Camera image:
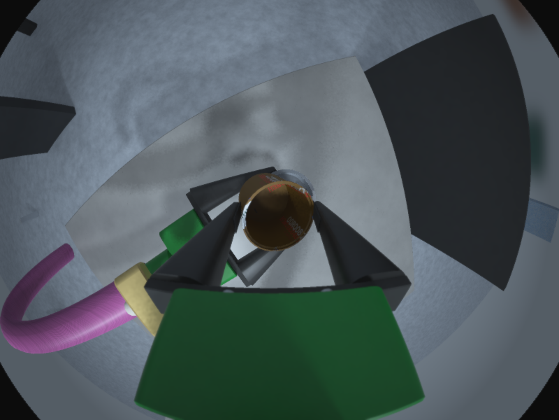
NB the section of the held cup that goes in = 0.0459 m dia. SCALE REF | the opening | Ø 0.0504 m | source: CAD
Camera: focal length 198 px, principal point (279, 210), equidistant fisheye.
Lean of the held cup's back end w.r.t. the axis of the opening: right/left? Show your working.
Leading end at (264, 198)
30 mm back along its center line: (274, 211)
If it were straight, that would be at (265, 200)
The difference has a component of 9.2 px right
At about 1.36 px/mm, that's 9.2 / 1.36 = 6.8 mm
Its back end leans asin(6.8 / 30) = 13° that way, so its leading end points left
Answer: right

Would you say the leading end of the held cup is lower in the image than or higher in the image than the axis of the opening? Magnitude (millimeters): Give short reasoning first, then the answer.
Leading end at (264, 198), opening at (286, 199)
Gap along the axis ≈ 8.2 mm
Pushed straight in, it lands at (264, 198)
Its miss has a component of 1.3 px up in the image
Scale that way ≈ 1.09 px/mm
Offset = 1.3 / 1.09 = 1.2 mm
Answer: higher, 1.2 mm

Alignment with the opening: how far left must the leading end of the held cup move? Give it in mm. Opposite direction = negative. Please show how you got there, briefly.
Leading end at (264, 198), opening at (286, 199)
Gap along the axis ≈ 8.2 mm
Pushed straight in, it lands at (264, 198)
Its miss has a component of 22.2 px left
Scale that way ≈ 1.08 px/mm
Offset = 22.2 / 1.08 = 20.6 mm
Answer: -20.6

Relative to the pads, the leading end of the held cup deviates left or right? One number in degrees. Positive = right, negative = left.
-17

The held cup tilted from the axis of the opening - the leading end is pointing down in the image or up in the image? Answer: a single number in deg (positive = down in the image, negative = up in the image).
-16

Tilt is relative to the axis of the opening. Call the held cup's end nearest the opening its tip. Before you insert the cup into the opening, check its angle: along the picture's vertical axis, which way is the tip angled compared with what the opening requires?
Up
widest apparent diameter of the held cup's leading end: 52 px
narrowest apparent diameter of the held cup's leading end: 48 px
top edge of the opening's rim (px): (286, 172)
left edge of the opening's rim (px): (259, 199)
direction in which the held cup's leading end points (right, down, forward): [-0.31, -0.36, 0.88]
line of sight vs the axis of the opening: 8 deg
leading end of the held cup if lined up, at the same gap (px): (287, 200)
